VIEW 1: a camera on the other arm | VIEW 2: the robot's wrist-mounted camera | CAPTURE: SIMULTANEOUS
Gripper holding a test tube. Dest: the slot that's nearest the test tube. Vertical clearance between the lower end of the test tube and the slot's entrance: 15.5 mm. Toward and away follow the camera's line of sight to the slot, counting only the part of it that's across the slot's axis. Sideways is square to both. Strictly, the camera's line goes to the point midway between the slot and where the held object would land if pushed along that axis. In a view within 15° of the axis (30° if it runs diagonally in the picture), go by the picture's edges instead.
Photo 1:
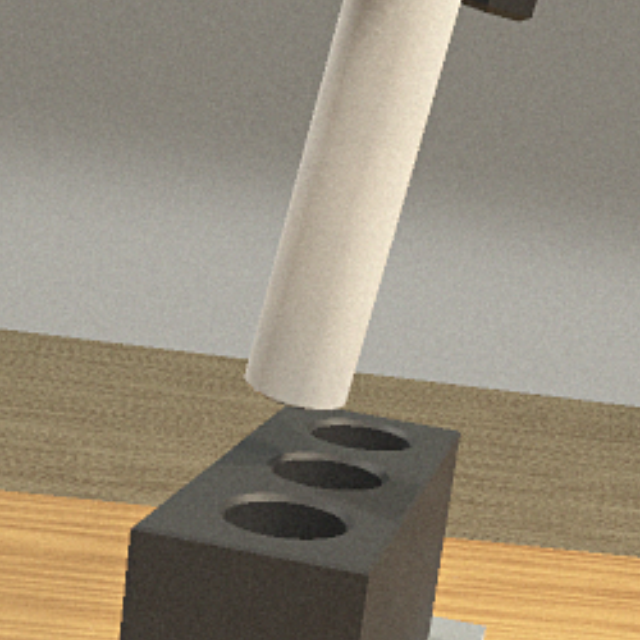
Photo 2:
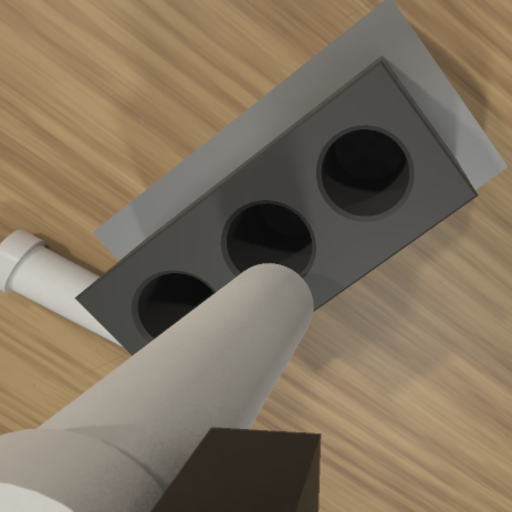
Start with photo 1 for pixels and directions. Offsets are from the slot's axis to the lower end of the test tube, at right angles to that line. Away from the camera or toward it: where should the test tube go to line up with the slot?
Toward it

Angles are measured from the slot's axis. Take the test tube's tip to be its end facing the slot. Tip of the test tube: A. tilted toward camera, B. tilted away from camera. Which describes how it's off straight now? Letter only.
B
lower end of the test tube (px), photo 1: x=294, y=392
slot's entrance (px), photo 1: x=328, y=470
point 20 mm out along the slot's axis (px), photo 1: x=339, y=386
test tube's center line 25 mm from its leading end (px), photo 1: x=322, y=290
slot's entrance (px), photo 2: x=268, y=246
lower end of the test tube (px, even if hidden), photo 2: x=271, y=304
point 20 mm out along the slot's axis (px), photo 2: x=255, y=270
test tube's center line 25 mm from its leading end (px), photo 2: x=247, y=332
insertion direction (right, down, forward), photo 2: [-0.02, -0.31, 0.95]
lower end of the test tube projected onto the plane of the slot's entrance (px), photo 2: x=280, y=284
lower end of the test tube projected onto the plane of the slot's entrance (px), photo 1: x=286, y=456
